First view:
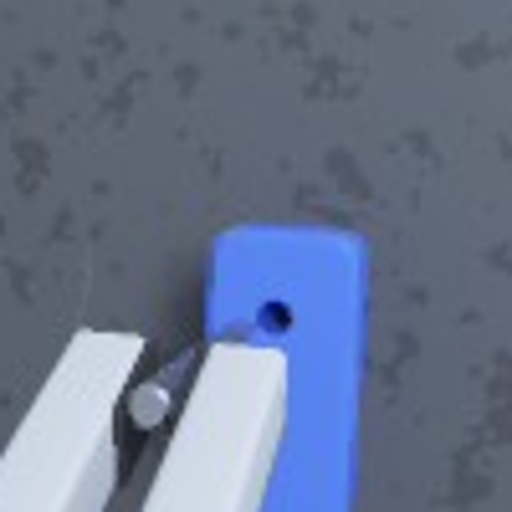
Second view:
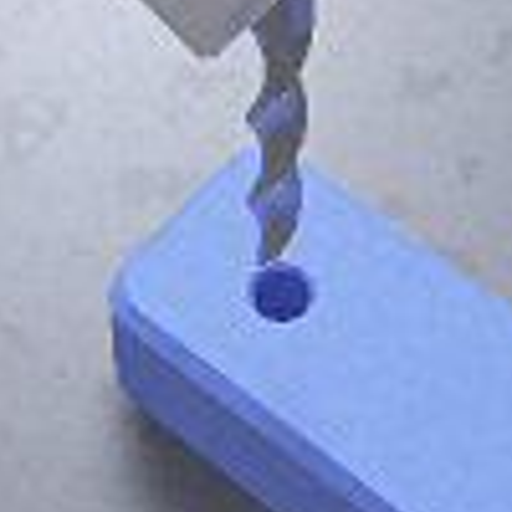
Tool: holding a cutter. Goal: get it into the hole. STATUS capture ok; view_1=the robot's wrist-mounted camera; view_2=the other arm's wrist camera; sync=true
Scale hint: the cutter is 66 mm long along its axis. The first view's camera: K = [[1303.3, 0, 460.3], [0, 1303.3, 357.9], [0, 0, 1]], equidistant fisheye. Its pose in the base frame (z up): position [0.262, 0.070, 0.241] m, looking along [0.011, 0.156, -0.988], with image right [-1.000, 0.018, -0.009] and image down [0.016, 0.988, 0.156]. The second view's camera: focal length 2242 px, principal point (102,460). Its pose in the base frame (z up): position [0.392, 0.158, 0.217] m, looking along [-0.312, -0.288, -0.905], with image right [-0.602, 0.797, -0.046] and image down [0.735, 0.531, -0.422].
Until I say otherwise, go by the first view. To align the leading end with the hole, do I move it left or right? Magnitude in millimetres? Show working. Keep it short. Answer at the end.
Leading end at (245,330), hole at (273,319)
Gap along the axis ≈ 13.4 mm
Pushed straight in, it lands at (258,320)
Its miss has a component of 14.8 px left
Scale that way ≈ 5.65 px/mm
Offset = 14.8 / 5.65 = 2.6 mm
Final answer: 2.6 mm right
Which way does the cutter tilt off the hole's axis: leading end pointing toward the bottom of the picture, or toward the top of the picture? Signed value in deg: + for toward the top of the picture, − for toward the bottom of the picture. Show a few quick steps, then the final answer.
Leading end at (245,330)
50 mm back along its center line: (178,384)
If it were straight, that would be at (178,384)
The difference has a component of 0.0 px toward the bottom of the picture
At about 7.76 px/mm, that's 0.0 / 7.76 = 0.0 mm
Its rear end leans asin(0.0 / 50) = 0° that way
Final answer: 0
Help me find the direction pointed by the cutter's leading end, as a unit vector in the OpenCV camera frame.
[0.01, -0.16, 0.99]
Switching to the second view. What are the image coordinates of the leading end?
(270,244)
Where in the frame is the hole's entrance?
(281,293)
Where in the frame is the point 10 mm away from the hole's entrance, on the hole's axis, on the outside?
(284,242)
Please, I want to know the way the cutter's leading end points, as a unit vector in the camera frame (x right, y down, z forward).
[0.05, 0.42, 0.91]
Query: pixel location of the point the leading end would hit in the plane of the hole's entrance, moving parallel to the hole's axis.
(267,312)
